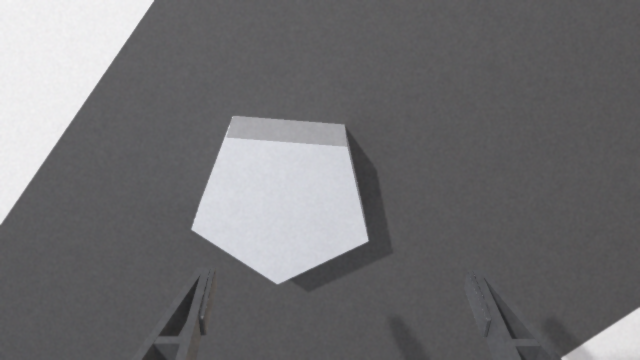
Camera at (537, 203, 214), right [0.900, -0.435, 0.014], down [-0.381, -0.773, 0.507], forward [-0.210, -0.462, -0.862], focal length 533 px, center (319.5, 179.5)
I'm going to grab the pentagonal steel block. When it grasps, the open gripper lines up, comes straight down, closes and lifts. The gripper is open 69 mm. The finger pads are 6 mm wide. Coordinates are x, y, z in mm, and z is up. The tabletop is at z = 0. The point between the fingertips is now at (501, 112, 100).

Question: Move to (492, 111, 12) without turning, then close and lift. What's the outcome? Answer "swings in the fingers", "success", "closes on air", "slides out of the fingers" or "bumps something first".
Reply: bumps something first

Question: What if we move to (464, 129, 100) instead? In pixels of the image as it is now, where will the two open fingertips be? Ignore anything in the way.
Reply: (66, 280) and (316, 283)

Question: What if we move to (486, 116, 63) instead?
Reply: (186, 212) and (390, 214)
